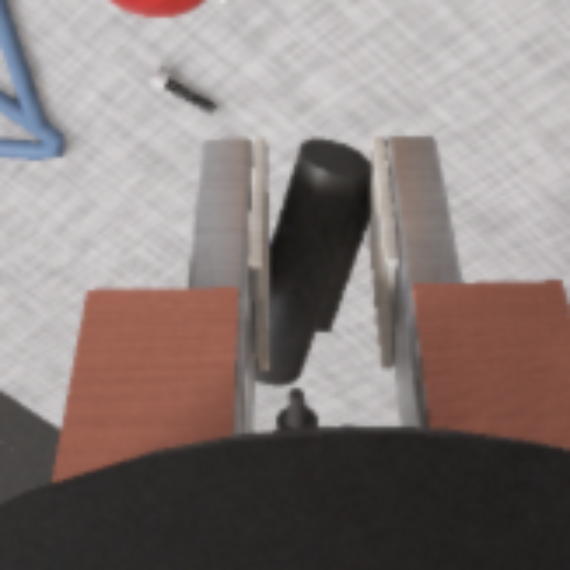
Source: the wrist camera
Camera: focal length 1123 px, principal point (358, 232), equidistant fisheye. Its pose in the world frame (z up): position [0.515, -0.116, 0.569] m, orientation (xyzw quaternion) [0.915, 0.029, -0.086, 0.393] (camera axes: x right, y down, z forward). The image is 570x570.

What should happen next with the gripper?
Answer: Swing the held cap's tail end 16° left and 8° closer to the camera, pivoting on its leading end. Move the held cap 3.9 mm right and 1.7 mm farther from the camera. Then push it straight on.
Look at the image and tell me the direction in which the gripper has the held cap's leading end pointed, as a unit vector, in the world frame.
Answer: [-0.25, -0.91, 0.33]
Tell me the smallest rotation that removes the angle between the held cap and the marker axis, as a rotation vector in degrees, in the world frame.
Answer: [12, 2, 14]
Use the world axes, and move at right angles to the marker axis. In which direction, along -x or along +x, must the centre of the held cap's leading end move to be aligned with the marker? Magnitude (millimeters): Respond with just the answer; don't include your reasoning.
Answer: 3.3 mm +x
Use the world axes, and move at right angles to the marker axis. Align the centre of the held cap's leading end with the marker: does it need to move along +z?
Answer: no
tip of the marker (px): (296, 392)
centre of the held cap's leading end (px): (269, 365)
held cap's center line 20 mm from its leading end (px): (304, 253)
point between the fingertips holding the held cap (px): (319, 189)
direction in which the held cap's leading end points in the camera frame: [-0.29, 0.83, 0.47]
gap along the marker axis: 8.0 mm
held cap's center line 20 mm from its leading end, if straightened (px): (264, 262)
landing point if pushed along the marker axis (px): (271, 402)
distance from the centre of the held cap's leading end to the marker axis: 4.3 mm
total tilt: 18°
